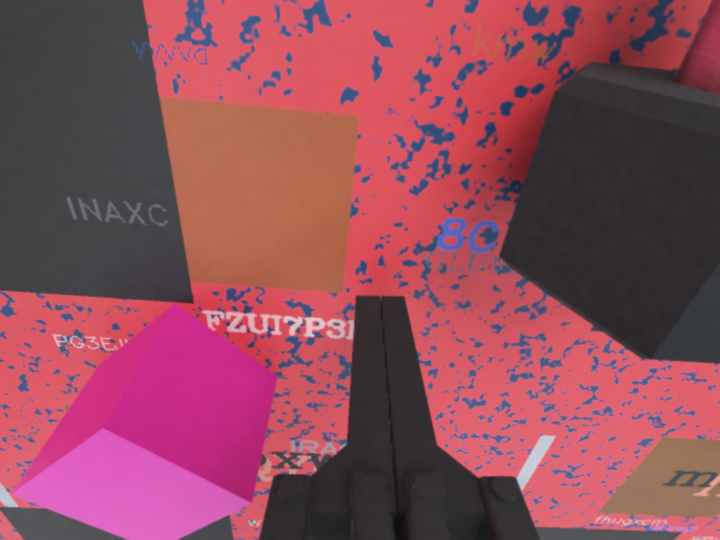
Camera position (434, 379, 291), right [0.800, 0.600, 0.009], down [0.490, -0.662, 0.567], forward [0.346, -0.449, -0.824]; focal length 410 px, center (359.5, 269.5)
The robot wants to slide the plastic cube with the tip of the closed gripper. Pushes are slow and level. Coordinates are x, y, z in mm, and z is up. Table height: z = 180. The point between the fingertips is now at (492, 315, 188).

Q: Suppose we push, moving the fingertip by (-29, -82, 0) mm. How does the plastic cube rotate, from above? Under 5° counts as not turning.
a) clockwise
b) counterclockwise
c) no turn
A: a

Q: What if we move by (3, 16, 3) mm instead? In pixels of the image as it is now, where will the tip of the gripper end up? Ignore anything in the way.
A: (420, 288)

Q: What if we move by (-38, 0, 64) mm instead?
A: (215, 455)

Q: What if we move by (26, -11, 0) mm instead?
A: (417, 362)
